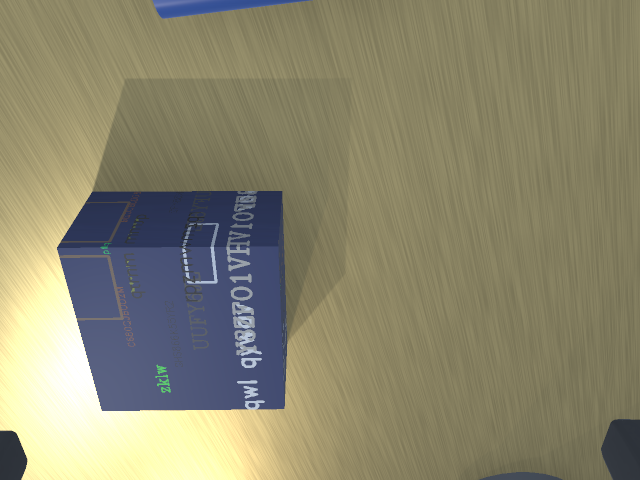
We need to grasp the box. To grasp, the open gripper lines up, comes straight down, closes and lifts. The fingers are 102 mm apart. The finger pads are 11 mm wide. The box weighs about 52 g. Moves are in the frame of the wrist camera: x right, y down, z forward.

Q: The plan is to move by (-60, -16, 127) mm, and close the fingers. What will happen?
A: It's held firmly, and lifts cleanly.

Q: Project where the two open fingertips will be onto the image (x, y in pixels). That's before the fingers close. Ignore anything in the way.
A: (27, 292) and (293, 288)

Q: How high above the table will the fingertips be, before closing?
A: 16 mm
